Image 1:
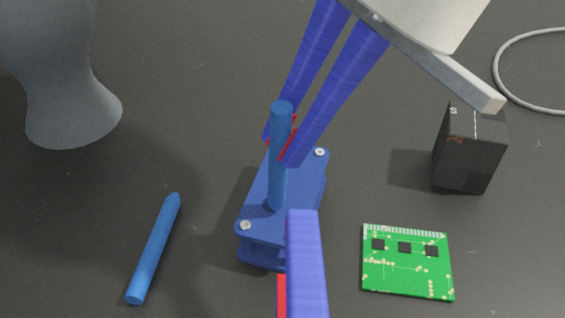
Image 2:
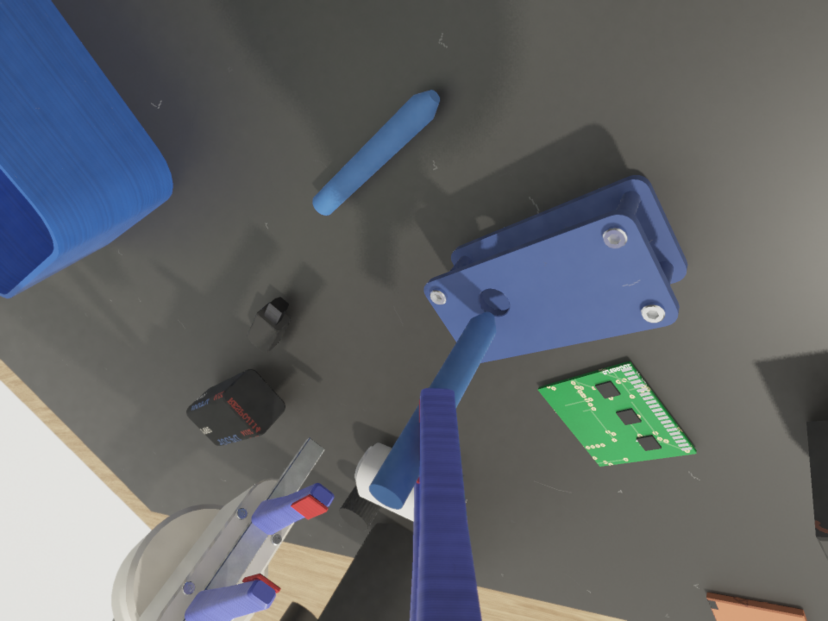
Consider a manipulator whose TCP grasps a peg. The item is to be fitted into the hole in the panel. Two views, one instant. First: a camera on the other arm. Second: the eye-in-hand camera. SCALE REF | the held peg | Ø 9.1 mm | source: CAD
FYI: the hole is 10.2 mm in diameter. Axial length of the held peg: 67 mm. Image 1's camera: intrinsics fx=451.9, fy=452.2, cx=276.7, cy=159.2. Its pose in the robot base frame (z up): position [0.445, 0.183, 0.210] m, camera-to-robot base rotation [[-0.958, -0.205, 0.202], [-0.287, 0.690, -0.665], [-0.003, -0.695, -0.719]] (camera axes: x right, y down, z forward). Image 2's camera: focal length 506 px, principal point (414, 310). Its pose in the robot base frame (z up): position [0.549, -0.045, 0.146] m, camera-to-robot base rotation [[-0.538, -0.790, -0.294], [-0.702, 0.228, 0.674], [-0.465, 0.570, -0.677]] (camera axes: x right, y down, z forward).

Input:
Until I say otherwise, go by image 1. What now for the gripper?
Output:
Swing the peg's tail end 2.3° left, pivoting on its leading end. Move the peg 2 mm left and 4 mm to the far side. Then slide it straight in.
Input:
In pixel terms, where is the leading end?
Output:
(275, 207)
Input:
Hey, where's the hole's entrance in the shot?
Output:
(271, 203)
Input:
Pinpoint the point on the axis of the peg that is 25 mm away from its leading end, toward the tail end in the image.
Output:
(277, 175)
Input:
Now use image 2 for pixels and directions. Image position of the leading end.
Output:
(488, 317)
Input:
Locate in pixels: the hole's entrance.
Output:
(493, 302)
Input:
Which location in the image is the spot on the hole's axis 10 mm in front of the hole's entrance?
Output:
(481, 321)
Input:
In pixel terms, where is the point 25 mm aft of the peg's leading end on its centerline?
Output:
(457, 371)
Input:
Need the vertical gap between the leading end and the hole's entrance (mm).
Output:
2
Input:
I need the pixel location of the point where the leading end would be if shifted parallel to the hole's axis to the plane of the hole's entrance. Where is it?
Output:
(490, 313)
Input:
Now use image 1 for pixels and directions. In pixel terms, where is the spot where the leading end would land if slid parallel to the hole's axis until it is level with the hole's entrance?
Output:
(275, 210)
